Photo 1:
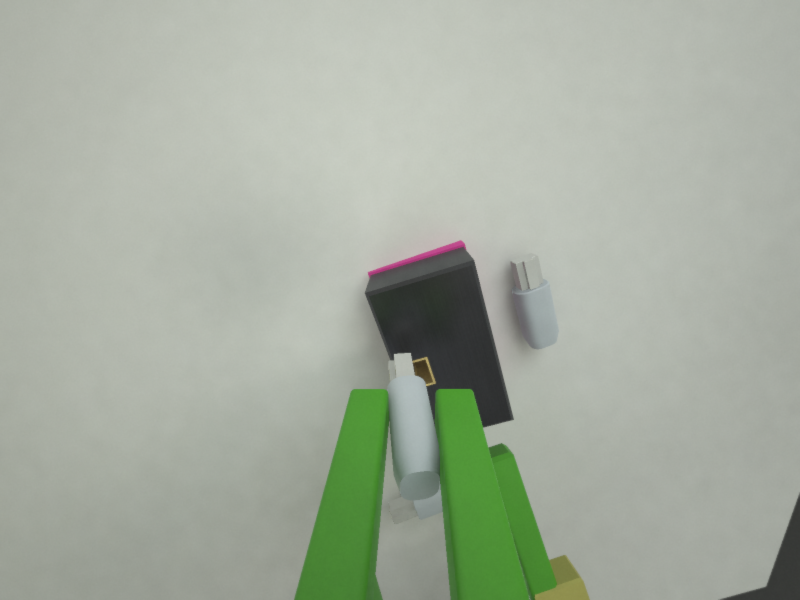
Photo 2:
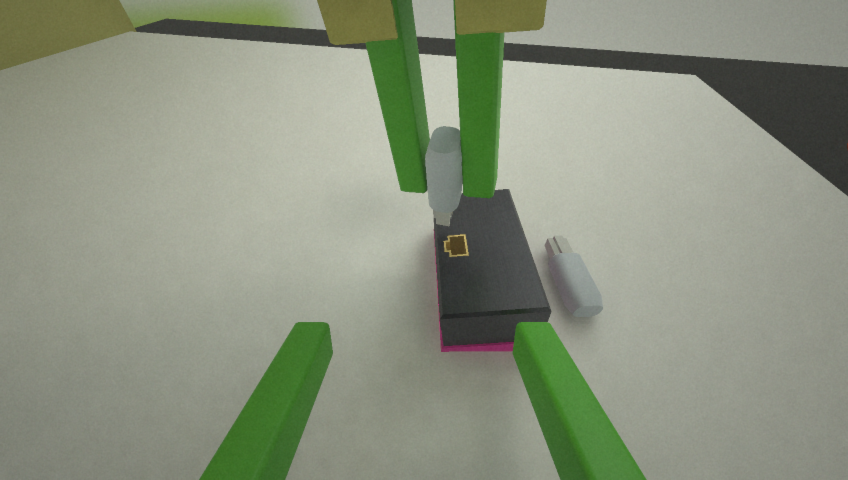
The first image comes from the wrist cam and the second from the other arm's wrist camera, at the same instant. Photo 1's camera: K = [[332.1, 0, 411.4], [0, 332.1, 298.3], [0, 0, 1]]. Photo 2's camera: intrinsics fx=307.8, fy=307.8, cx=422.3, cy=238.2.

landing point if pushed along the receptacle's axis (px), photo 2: (446,228)
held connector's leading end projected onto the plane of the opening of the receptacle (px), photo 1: (402,352)
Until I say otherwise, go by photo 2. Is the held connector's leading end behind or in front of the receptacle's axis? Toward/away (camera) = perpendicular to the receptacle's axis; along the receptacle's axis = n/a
behind
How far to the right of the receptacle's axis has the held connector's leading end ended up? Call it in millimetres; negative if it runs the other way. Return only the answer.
-5.3
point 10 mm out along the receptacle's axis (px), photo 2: (457,231)
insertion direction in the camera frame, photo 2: [0.11, 0.69, 0.72]
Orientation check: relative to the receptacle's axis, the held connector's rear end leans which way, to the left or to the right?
right
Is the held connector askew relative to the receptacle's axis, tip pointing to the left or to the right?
left
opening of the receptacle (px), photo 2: (457,245)
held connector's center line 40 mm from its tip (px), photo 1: (415,456)
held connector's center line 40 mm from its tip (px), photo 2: (445,157)
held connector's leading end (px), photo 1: (402,364)
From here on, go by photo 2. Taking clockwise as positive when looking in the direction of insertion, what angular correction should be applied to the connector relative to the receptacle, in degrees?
-17.2°
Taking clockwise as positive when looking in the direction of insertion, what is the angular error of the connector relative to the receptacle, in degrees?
17.2°
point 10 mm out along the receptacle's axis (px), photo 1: (422,386)
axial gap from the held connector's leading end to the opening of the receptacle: 9.1 mm
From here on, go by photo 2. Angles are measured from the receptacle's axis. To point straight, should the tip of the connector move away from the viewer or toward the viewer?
toward
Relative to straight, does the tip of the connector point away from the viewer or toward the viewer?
away
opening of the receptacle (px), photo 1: (421,373)
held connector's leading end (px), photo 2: (445,216)
